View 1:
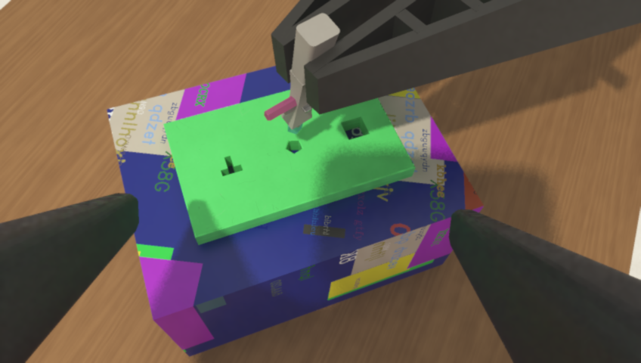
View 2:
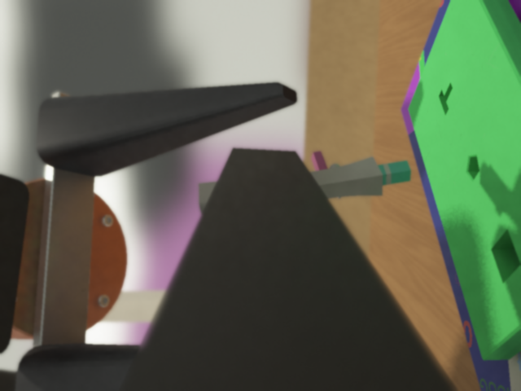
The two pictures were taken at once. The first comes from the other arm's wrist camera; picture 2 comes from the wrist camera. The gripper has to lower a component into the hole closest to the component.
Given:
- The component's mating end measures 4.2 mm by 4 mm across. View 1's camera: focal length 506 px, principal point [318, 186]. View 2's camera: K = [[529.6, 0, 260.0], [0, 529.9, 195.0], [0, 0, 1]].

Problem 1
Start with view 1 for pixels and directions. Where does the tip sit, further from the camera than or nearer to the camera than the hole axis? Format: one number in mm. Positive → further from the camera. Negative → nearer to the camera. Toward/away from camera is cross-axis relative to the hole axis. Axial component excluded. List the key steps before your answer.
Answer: View 1: tip at [293, 128], hole at [294, 146]
View 2: tip at [408, 170], hole at [472, 167]
Let g be the gap along the axis, d the offset away from view 1's camera, and s the offset to the right in view 1
s ≈ 0.0 mm
In view 1 it looks 5.0 mm out along the axis: 0.55 g + 0.83 d = 5.0
In view 2 it looks 11.9 mm out along the axis: 0.9 g - 0.41 d - 0.15 s = 11.9
Solving: g = 12.3 mm, d = -2.1 mm
Final answer: -2.1
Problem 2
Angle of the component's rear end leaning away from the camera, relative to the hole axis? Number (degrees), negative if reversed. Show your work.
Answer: If it were straight, the component would be seen about 36° from end-on
It's seen about 30° from end-on
Its rear end leans 36 - 30 = 6° nearer to the camera, so its tip points further from the camera
Final answer: -6
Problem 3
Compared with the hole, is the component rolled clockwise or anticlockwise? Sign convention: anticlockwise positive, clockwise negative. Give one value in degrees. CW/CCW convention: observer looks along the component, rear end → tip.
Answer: 18
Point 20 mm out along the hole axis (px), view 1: [293, 104]
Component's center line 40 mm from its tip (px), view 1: [317, 34]
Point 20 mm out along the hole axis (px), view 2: [372, 167]
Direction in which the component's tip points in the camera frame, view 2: [0.99, -0.16, 0.00]
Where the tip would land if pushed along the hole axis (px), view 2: [467, 170]
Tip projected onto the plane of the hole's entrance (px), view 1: [294, 151]
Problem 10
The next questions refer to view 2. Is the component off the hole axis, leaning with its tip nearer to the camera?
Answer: Yes
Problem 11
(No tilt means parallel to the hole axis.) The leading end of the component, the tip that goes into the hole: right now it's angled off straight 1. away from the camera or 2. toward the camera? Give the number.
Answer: 2
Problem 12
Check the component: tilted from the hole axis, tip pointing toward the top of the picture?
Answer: Yes
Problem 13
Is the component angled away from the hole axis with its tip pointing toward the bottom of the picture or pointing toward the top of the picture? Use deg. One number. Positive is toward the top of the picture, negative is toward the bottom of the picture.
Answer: 9
